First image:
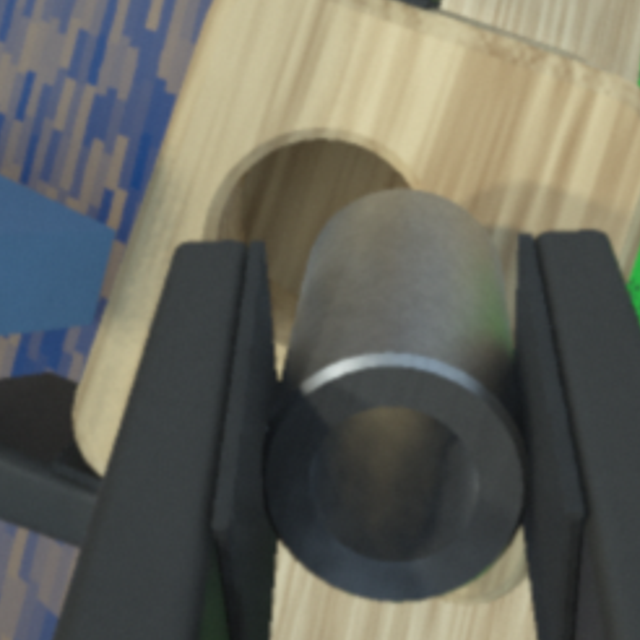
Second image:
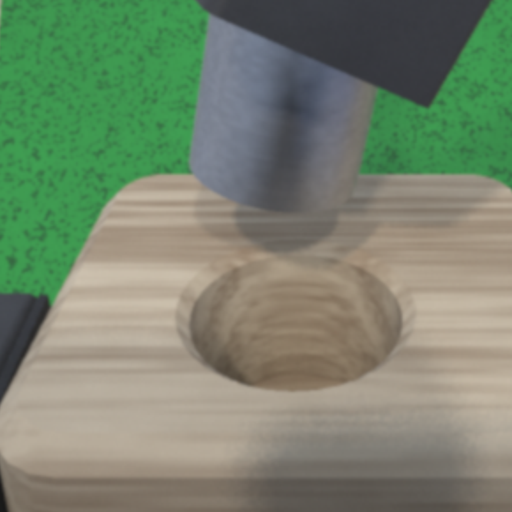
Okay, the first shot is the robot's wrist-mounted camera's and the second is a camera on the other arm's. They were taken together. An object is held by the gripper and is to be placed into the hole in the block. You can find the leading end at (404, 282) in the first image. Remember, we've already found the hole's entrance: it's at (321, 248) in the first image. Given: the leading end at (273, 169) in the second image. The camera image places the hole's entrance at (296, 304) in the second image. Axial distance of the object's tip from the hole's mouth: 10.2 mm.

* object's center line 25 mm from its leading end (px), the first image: (393, 478)
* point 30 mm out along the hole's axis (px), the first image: (289, 369)
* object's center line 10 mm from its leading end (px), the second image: (291, 72)
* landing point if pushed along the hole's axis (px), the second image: (275, 260)
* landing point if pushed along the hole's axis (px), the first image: (403, 250)
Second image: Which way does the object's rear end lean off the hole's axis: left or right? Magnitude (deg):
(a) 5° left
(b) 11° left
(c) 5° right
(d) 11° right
d
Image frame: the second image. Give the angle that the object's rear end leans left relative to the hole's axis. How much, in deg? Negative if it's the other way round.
-11
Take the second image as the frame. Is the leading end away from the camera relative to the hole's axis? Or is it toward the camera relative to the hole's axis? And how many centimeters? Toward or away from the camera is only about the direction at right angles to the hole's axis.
away, 0.7 cm
